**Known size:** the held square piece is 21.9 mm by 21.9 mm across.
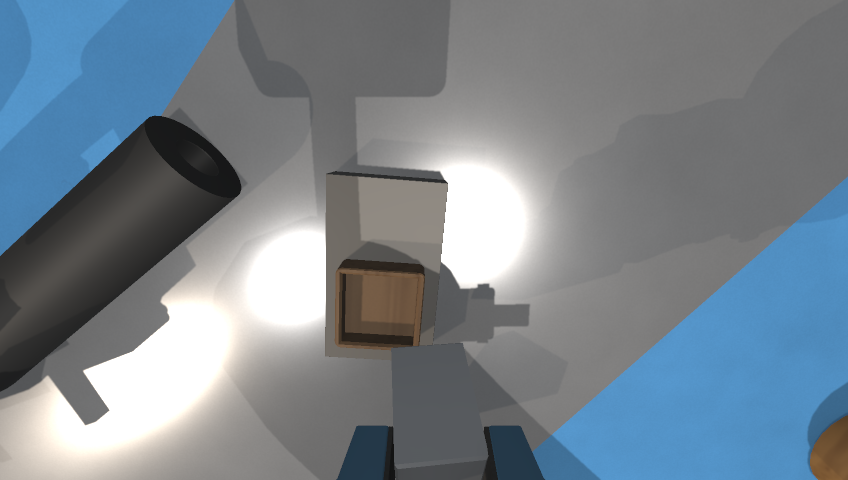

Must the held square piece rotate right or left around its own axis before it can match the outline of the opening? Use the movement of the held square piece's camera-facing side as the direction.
Right
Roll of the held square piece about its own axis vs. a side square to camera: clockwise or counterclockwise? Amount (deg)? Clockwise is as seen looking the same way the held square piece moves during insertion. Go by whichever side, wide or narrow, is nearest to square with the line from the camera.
Clockwise, 5 degrees
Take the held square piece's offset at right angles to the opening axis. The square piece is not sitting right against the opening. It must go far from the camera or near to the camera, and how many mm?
Near to the camera, by 14.4 mm.
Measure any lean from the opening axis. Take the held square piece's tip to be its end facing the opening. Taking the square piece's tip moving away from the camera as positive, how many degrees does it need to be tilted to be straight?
20°
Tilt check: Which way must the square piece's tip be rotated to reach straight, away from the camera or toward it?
The tip must be rotated 20° away from the camera.
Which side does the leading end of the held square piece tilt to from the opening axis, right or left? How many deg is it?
Left, 6 degrees
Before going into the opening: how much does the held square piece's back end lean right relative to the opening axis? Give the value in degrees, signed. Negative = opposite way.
6
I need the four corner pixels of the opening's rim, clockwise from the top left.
x=342, y=274, x=418, y=279, x=413, y=346, x=340, y=342
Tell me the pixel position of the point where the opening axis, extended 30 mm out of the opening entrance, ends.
x=365, y=366
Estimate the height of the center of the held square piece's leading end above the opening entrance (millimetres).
7.0 mm
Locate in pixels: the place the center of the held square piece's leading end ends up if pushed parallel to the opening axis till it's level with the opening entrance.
x=425, y=353
